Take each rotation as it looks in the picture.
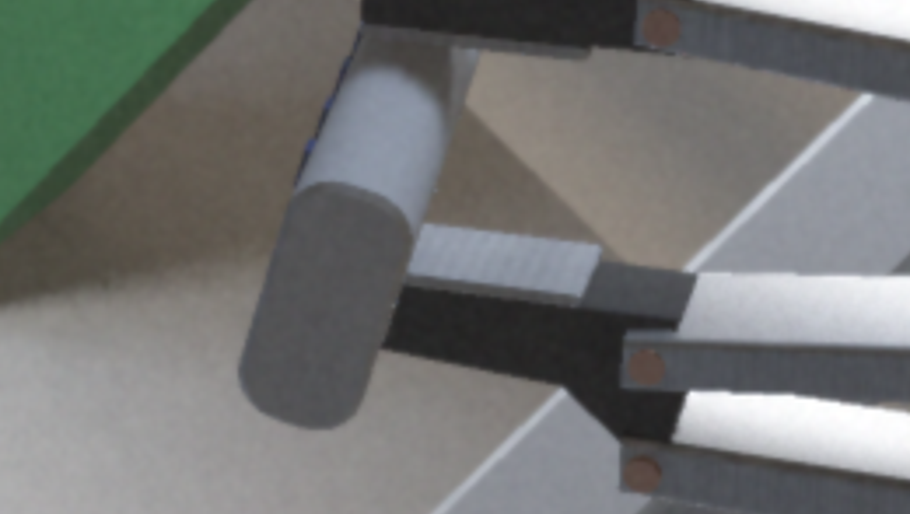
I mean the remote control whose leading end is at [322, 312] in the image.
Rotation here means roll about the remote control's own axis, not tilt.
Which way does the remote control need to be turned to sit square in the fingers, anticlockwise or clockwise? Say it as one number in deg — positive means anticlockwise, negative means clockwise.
16
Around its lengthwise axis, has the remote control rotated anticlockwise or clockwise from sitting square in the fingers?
clockwise
